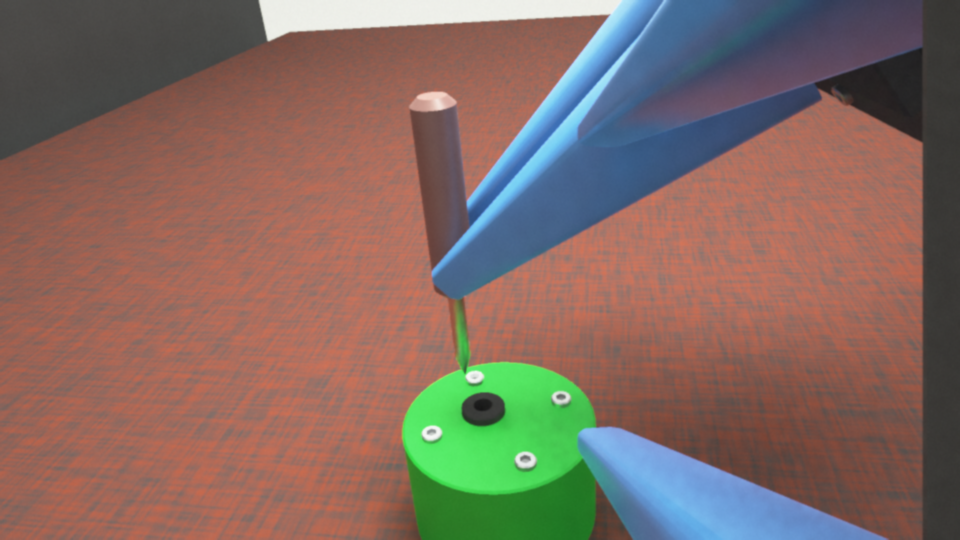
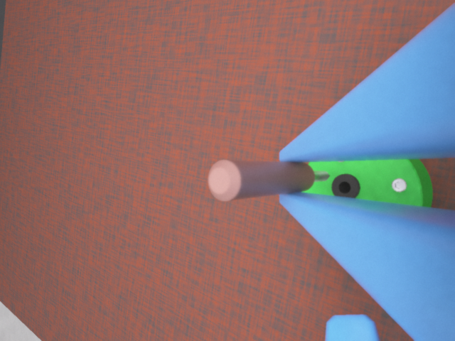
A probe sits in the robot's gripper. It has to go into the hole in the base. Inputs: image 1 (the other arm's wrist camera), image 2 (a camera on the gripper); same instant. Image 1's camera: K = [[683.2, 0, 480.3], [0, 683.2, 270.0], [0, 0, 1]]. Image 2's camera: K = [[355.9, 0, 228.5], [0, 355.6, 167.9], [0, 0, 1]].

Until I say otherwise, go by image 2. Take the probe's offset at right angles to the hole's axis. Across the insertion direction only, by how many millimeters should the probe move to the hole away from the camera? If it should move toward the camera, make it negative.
-3.7 mm

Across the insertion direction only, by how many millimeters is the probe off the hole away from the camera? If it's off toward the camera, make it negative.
+3.7 mm

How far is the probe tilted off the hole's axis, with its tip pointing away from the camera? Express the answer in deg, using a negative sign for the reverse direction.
0

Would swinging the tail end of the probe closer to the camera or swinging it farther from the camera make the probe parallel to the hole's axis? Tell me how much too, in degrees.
0 deg

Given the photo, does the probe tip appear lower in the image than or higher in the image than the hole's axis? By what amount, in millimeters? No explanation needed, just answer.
5.8 mm higher

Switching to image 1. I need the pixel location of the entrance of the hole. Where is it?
[482, 404]

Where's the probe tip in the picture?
[465, 373]

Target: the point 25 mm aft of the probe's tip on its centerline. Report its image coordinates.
[455, 297]

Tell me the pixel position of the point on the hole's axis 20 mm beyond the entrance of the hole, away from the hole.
[477, 345]

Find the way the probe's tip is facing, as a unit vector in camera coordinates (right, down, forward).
[0.08, 0.88, 0.48]

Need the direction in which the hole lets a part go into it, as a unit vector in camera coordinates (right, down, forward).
[0.08, 0.88, 0.48]

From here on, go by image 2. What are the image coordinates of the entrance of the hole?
[344, 187]

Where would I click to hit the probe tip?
[329, 175]

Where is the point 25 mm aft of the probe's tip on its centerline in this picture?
[305, 176]

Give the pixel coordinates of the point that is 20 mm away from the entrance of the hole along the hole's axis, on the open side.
[328, 189]

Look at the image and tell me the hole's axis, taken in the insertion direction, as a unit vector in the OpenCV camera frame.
[0.59, 0.00, 0.81]

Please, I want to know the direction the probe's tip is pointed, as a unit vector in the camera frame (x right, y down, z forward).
[0.59, 0.00, 0.81]

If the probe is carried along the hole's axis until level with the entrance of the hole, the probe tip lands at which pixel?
[334, 175]

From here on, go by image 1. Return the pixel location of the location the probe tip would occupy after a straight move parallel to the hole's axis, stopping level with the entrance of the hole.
[467, 393]

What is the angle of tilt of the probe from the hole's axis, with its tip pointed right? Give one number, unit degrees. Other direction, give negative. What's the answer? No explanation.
0
